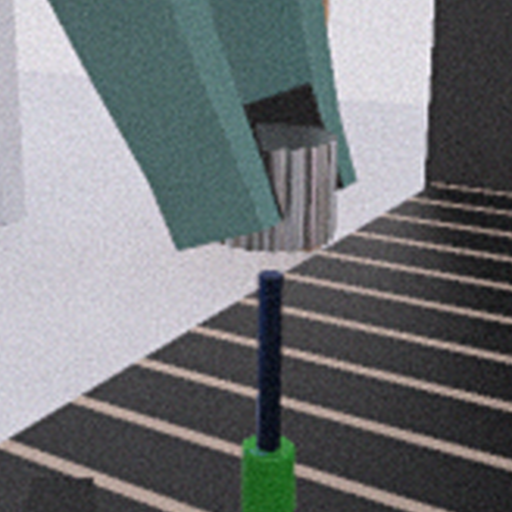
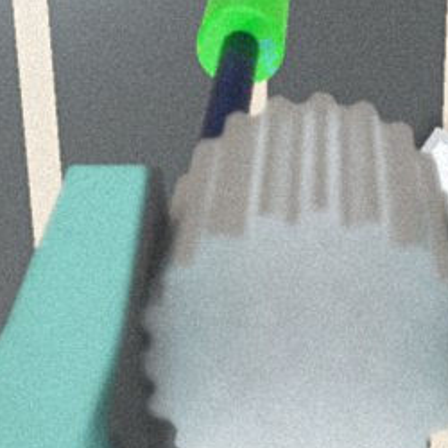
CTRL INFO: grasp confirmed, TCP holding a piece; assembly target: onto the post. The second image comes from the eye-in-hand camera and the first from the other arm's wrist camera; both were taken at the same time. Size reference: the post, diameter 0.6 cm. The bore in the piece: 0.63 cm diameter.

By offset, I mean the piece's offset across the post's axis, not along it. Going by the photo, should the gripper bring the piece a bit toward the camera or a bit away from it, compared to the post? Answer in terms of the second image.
A bit away from the camera, 8 mm.
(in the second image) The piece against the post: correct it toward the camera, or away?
away
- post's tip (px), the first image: [270, 274]
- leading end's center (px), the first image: [270, 233]
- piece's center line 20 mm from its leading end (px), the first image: [271, 143]
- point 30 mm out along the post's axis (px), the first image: [272, 148]
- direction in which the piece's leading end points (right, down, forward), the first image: [0.03, 0.96, 0.29]
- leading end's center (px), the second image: [312, 219]
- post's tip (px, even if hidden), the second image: [210, 201]
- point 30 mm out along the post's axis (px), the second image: [174, 379]
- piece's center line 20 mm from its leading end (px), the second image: [309, 348]
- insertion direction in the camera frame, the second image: [-0.02, -0.31, 0.95]
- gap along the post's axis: 14 mm
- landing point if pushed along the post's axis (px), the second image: [314, 151]
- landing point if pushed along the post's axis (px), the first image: [270, 294]
